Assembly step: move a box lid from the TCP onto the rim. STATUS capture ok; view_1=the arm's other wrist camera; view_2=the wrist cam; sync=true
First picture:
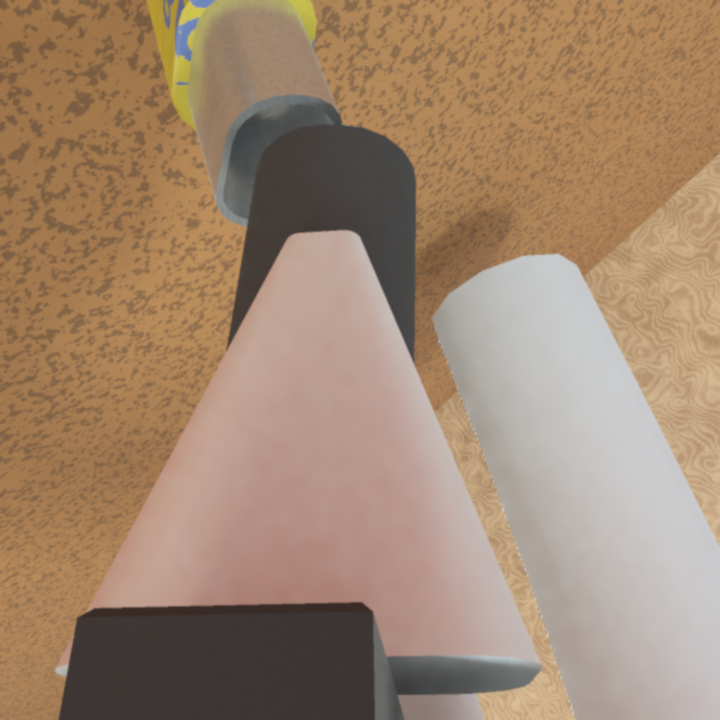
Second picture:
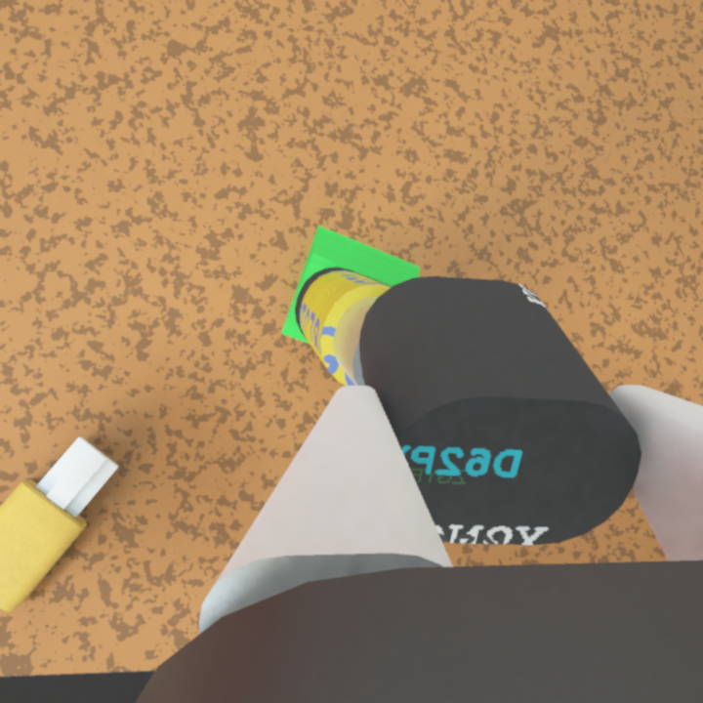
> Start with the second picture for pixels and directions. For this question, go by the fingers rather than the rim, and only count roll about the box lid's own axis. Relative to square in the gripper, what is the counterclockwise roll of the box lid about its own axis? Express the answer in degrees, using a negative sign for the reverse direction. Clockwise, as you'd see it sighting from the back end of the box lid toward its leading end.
-3

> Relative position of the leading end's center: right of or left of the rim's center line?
right

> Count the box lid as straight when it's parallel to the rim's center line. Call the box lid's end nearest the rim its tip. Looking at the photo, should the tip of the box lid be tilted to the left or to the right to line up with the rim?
To the left.

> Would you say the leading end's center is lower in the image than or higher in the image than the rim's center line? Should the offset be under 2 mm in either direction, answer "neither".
higher

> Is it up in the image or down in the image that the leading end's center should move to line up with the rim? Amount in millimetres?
down, 6.6 mm

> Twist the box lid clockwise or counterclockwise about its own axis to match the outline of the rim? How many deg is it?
clockwise, 18°

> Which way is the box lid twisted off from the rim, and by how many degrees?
Counterclockwise, 18°

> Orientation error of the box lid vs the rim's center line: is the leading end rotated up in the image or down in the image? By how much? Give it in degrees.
up, 19°

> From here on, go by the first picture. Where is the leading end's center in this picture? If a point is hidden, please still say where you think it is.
[338, 207]

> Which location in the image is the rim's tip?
[278, 167]

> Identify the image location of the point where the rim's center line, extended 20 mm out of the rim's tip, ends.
[313, 273]

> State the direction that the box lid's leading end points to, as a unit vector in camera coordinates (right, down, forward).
[0.06, -0.85, 0.52]

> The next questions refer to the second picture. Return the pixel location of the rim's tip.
[425, 370]

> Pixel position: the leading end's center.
[454, 340]

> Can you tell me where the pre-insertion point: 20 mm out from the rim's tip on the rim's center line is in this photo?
[462, 397]

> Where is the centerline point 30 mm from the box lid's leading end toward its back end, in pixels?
[504, 455]

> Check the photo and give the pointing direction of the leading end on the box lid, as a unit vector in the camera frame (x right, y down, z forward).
[-0.07, -0.49, 0.87]

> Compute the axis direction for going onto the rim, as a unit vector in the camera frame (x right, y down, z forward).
[-0.15, -0.17, 0.97]

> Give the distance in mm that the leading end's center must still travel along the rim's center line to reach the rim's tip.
8.6 mm

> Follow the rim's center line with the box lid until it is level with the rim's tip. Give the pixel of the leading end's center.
[439, 332]

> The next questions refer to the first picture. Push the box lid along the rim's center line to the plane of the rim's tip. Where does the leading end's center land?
[322, 165]
